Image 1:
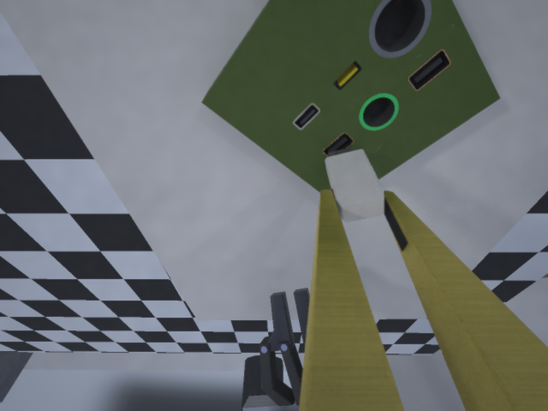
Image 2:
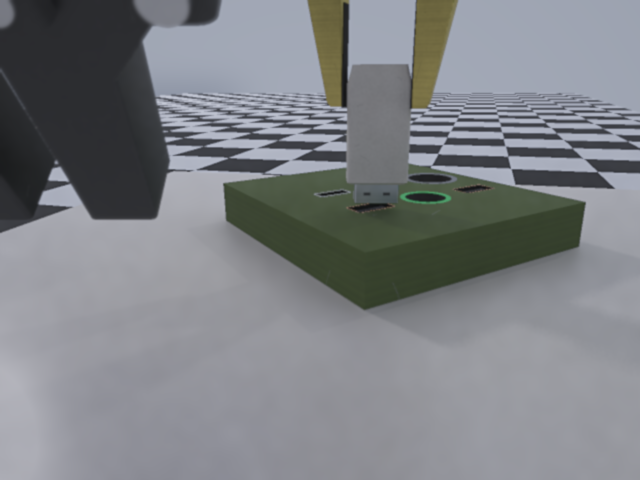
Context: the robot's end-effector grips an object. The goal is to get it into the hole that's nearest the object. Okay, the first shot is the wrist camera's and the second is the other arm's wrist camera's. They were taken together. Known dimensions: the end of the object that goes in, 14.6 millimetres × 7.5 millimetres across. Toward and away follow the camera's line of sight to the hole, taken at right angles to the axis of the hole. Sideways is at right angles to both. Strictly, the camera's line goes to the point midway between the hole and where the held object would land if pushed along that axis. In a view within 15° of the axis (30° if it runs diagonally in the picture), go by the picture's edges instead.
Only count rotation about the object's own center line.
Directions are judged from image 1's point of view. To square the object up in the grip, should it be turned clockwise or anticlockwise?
clockwise

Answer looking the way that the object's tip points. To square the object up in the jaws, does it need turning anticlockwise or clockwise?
clockwise

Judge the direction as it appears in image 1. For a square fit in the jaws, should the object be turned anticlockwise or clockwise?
clockwise

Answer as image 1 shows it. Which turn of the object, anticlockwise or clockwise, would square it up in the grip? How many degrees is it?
18° clockwise
